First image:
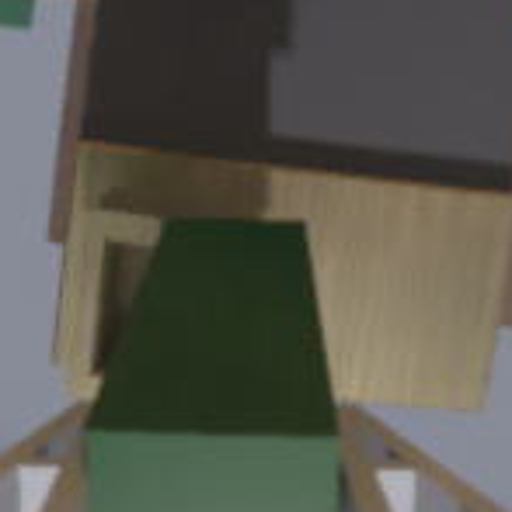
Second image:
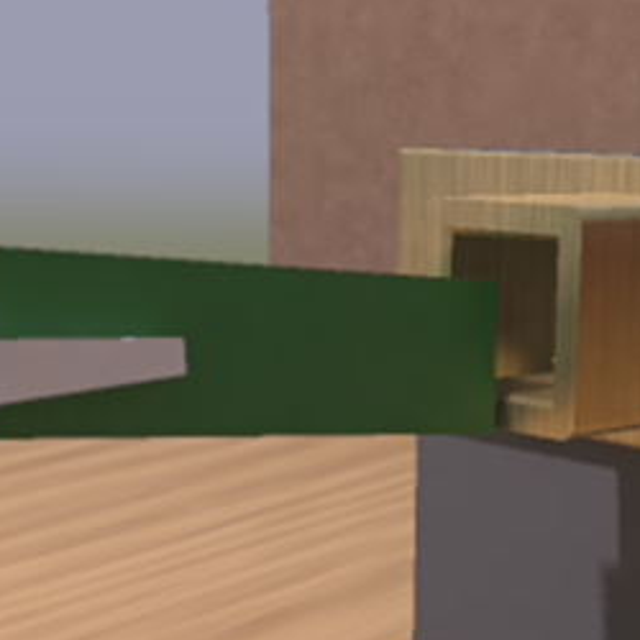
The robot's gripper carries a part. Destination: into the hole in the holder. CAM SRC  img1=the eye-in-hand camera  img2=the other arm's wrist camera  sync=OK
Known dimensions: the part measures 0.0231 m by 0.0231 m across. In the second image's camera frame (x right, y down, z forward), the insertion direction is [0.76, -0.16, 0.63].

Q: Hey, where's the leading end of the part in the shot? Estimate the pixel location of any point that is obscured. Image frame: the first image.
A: (234, 284)

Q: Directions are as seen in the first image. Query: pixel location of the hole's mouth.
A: (169, 317)

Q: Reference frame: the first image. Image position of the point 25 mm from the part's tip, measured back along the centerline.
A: (230, 332)

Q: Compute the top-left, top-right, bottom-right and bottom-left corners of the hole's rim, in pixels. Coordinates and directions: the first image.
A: (109, 242), (246, 259), (228, 389), (94, 372)

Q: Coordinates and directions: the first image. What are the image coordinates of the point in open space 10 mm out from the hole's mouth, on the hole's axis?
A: (166, 330)

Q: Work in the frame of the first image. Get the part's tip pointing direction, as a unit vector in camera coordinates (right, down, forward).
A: [0.03, -0.09, 1.00]

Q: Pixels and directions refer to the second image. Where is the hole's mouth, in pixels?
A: (496, 315)

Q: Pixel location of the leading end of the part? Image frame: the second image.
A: (442, 358)

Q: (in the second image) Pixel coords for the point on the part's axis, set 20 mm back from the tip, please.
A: (345, 355)

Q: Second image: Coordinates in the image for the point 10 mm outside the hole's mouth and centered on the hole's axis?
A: (447, 319)

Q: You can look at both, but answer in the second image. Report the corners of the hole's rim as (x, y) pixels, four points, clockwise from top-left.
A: (446, 232), (554, 242), (548, 402), (443, 383)

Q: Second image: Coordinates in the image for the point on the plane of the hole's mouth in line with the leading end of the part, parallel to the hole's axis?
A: (450, 357)

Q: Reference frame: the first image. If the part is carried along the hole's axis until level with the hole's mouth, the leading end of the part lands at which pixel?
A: (234, 282)

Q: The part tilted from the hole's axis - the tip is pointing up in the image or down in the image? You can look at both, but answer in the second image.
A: down

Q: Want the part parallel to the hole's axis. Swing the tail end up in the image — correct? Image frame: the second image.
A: no

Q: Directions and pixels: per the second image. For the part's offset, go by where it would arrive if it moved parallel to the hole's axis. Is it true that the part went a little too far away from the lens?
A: Yes

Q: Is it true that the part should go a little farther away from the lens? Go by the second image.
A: No

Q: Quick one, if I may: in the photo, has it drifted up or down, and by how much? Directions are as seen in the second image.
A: Down, 5.8 mm

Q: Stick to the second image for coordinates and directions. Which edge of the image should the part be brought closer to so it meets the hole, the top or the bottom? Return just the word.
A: top

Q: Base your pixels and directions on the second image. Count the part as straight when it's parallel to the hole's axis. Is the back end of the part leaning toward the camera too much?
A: Yes

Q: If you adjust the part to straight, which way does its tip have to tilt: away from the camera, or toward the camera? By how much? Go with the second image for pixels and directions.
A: Toward the camera, 2 degrees

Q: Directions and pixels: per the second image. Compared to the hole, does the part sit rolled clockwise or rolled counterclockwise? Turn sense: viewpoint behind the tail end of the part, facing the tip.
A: counterclockwise

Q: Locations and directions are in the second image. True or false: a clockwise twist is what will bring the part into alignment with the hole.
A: True

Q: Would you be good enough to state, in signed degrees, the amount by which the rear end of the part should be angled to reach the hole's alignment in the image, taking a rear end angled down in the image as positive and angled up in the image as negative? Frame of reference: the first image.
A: -5°

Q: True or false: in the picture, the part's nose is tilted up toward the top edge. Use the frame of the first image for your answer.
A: True
